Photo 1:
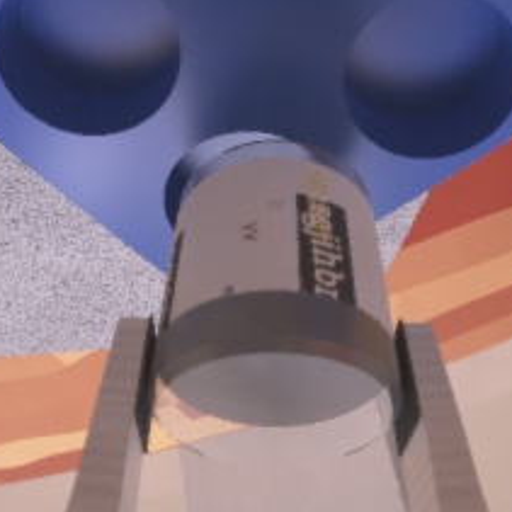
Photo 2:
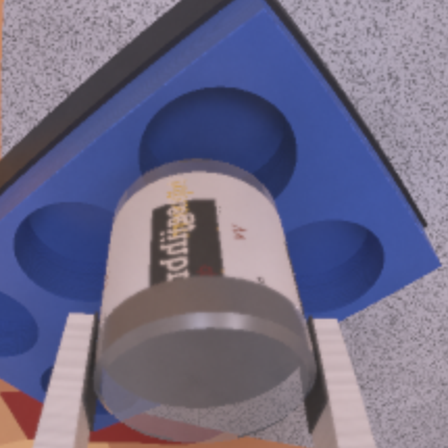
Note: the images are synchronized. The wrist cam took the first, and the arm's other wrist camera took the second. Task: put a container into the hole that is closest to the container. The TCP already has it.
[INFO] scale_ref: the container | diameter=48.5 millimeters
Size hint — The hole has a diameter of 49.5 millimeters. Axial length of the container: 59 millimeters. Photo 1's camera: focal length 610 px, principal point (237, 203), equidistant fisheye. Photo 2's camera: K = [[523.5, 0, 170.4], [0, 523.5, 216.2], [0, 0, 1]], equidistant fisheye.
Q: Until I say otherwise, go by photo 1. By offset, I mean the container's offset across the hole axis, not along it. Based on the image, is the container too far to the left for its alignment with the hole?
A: No

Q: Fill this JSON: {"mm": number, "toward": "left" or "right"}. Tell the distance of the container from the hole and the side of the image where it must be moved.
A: {"mm": 7.3, "toward": "left"}

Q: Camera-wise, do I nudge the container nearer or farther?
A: farther

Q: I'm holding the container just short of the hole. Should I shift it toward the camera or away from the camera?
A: I should shift it away from the camera.

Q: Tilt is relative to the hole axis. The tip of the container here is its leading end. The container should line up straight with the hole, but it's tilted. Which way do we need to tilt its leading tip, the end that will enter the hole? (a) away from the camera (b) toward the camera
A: a

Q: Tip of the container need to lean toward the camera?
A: No

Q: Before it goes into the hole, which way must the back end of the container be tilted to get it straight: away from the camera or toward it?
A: The back end must be tilted 1.8° toward the camera.
